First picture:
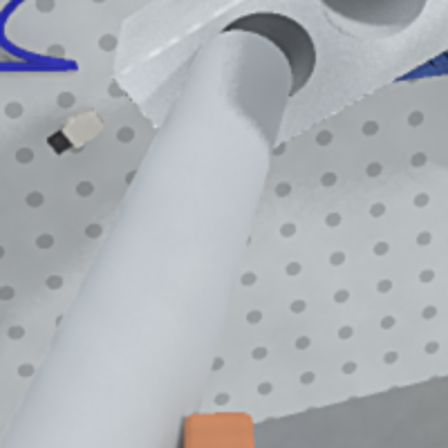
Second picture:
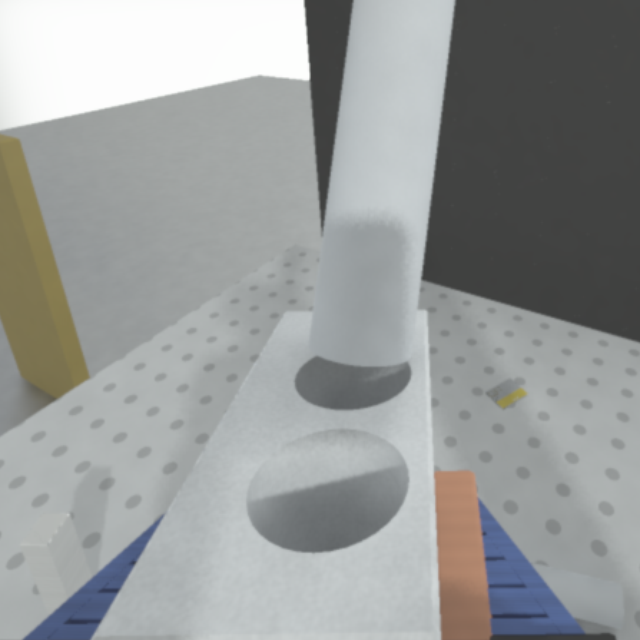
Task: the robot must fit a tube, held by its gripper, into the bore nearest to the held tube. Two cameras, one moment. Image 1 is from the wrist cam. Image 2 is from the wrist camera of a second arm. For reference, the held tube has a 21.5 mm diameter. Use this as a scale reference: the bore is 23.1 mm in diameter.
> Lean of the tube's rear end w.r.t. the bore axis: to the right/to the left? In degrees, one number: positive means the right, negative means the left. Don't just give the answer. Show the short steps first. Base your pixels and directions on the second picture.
Tip at (360, 348)
50 mm back along its center line: (390, 111)
If it were straight, that would be at (352, 106)
The difference has a component of 39.8 px to the right
At about 4.96 px/mm, that's 39.8 / 4.96 = 8.0 mm
Its rear end leans asin(8.0 / 50) = 9° that way, so its tip points to the left
Final answer: 9

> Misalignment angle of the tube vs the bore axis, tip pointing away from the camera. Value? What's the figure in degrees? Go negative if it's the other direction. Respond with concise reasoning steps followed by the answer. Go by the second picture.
If it were straight, the tube would be seen about 62° from end-on
It's seen about 73° from end-on
Its rear end leans 73 - 62 = 11° further from the camera, so its tip points nearer to the camera
Final answer: -11

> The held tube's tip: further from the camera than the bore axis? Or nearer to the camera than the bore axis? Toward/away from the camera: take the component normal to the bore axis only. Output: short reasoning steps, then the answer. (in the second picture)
The second picture: tip at (360, 348), bore at (353, 374)
The first picture: tip at (243, 74), bore at (263, 59)
Let g be the gap along the axis, d the offset away from the second picture's camera, and s the offset to the right in the second picture
s ≈ 1.5 mm
In the second picture it looks 4.8 mm out along the axis: 0.86 g + 0.51 d = 4.8
In the first picture it looks -4.7 mm across the axis (right is positive): -0.82 d - 0.57 s = -4.7
Solving: g = 2.8 mm, d = 4.7 mm
Final answer: Further
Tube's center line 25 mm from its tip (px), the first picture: (215, 143)
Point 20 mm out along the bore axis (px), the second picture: (350, 278)
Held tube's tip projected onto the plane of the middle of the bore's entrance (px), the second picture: (361, 361)
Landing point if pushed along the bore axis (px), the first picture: (242, 67)

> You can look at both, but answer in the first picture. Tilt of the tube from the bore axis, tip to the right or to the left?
Right

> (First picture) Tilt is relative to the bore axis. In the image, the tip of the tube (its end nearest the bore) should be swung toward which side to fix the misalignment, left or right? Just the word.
left

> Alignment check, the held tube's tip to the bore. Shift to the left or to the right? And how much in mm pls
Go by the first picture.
Right, 4.7 mm
